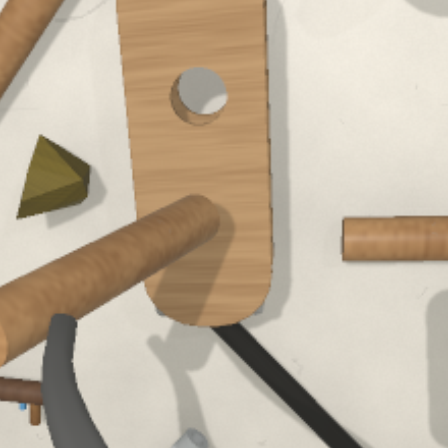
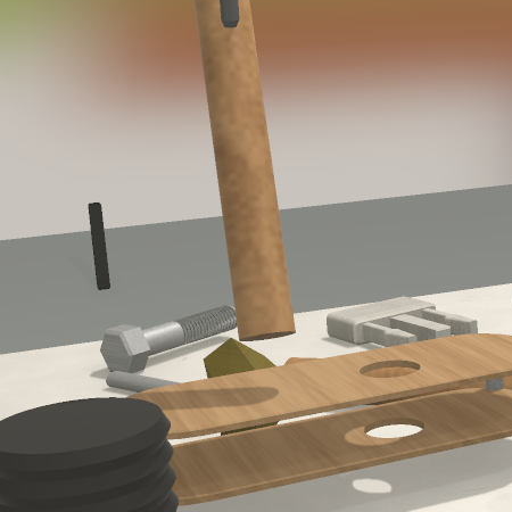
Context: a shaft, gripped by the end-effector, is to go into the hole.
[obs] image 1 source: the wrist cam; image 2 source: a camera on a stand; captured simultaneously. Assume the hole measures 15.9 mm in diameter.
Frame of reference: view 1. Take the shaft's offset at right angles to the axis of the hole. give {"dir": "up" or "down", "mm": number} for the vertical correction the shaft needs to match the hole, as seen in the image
{"dir": "up", "mm": 31.3}

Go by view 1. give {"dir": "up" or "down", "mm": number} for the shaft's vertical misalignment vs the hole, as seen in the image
{"dir": "down", "mm": 31.3}

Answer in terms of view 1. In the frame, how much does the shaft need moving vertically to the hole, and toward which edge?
31.3 mm, toward the top edge

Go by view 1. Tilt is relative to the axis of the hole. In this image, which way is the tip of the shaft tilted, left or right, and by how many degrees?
Right, 20 degrees

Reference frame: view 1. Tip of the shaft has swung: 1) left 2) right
2

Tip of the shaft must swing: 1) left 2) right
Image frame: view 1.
1

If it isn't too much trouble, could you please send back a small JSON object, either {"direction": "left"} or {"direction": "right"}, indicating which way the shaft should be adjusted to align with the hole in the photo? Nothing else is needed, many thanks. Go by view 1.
{"direction": "left"}

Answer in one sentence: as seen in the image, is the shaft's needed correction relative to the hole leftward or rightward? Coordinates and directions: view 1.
Its needed correction is leftward.

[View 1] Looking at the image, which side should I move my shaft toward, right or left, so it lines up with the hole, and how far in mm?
Left, 2.3 mm
